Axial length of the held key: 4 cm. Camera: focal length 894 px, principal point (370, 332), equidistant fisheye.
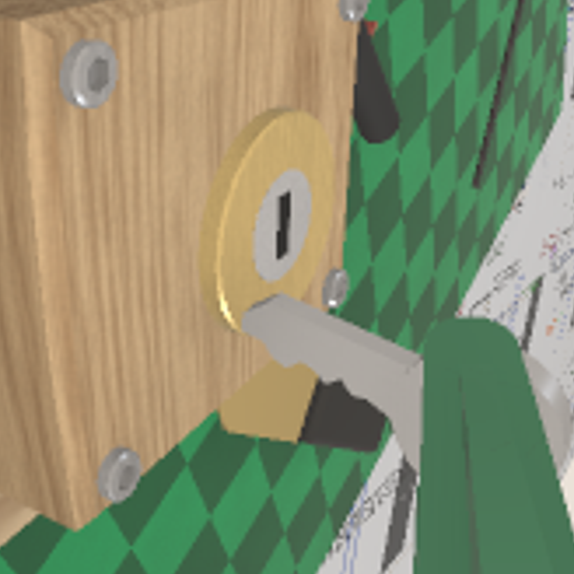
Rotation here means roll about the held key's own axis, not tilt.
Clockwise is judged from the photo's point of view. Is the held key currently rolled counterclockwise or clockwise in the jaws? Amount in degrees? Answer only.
7° clockwise
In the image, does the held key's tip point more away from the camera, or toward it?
Away
